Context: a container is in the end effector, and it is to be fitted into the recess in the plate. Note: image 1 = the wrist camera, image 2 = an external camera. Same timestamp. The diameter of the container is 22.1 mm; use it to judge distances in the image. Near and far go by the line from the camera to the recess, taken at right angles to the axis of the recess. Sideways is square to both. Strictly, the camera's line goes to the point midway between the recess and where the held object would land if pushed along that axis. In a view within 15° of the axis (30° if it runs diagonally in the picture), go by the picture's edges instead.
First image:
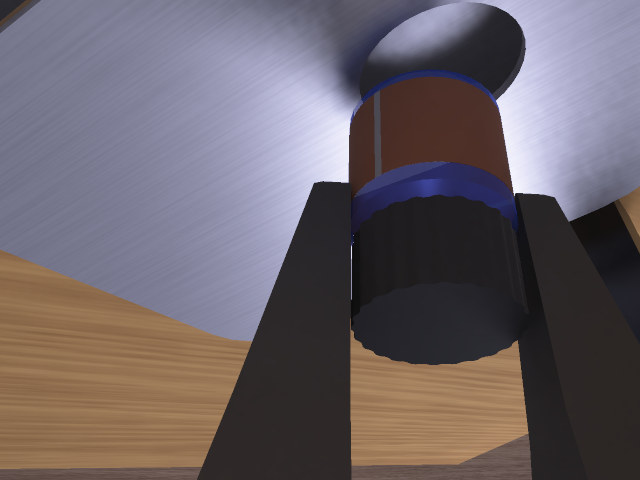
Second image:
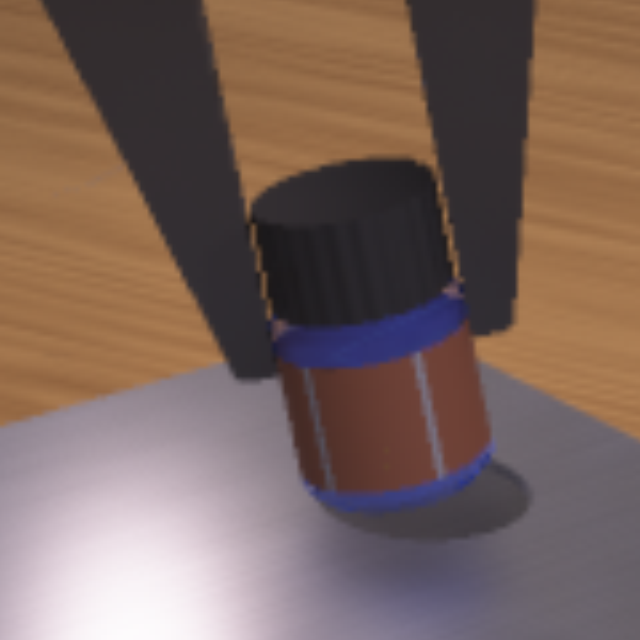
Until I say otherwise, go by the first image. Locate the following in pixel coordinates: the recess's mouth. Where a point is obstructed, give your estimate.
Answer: (442, 73)
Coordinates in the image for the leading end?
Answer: (423, 118)
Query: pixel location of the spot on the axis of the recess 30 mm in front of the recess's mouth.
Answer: (506, 242)
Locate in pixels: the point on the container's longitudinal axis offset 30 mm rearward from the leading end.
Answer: (435, 289)
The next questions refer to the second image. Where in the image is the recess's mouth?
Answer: (423, 492)
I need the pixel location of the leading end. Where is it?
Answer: (400, 478)
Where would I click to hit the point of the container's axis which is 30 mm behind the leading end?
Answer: (351, 236)
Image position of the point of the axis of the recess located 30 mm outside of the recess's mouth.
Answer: (431, 252)
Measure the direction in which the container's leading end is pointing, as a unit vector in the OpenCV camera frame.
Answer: [0.20, 0.91, 0.36]
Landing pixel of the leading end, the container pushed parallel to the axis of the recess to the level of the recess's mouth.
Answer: (399, 511)
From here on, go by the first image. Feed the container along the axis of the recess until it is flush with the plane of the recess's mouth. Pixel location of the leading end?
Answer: (416, 98)
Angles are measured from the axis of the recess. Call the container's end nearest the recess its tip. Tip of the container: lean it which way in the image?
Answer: Left
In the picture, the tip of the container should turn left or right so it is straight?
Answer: left
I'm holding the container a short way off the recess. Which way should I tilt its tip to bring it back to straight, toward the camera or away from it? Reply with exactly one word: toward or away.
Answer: toward
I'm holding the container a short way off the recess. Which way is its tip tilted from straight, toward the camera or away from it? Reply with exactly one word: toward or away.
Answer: away
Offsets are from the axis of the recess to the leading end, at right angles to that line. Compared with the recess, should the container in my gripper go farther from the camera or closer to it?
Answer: It should go closer to the camera.
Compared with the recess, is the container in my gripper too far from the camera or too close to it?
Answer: It's too far from the camera.
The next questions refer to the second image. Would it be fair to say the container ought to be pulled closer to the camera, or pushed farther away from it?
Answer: pushed
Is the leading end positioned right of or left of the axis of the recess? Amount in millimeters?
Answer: left, 2.7 mm
